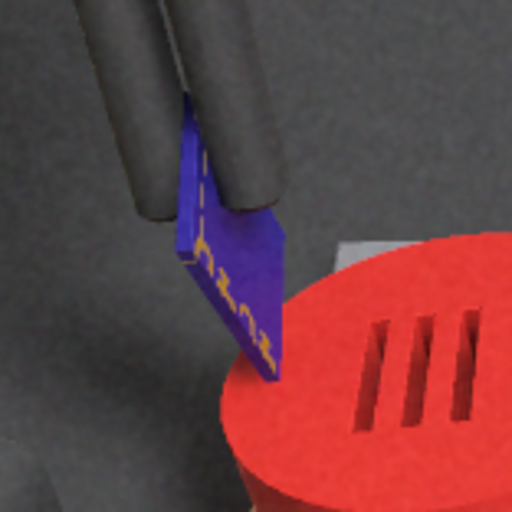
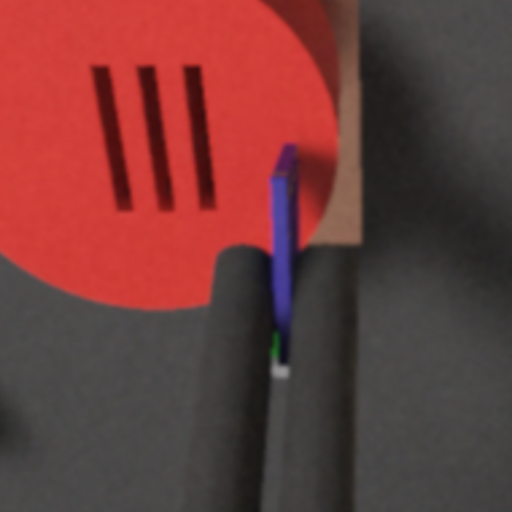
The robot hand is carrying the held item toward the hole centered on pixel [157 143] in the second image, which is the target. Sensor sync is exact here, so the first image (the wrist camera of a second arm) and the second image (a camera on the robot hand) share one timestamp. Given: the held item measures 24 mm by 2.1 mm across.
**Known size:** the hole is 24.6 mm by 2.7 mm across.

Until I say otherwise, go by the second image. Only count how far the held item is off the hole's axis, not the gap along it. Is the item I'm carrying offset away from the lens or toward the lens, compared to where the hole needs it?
It's offset away from the lens.
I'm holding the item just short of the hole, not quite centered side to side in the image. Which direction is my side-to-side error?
Rightward.
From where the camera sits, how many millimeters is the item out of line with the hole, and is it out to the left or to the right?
22 mm, to the right
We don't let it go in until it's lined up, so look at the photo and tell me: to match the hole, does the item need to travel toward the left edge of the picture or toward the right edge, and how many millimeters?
Toward the left edge, 22 mm
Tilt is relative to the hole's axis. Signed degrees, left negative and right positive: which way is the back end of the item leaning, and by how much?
-4°
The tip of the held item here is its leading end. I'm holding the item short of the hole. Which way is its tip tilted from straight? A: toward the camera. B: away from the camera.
B
